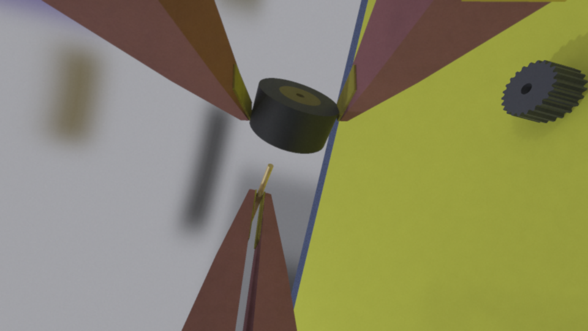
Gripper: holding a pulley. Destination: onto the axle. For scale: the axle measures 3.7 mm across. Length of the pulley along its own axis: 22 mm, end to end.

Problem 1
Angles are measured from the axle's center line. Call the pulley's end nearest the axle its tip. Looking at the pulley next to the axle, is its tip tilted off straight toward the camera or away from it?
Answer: Its tip is tilted off toward the camera.

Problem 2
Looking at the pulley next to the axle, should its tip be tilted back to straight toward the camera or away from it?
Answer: Its tip should be tilted back away from the camera.

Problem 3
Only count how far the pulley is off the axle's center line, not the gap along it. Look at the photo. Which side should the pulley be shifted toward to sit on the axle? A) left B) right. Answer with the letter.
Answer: A

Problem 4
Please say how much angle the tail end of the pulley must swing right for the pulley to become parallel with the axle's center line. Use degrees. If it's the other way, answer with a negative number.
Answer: +2
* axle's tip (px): [270, 165]
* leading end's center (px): [287, 132]
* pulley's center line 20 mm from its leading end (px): [299, 98]
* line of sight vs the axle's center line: 49 degrees
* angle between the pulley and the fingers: 51 degrees
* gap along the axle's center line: 26.9 mm
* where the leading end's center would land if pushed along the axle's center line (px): [273, 166]
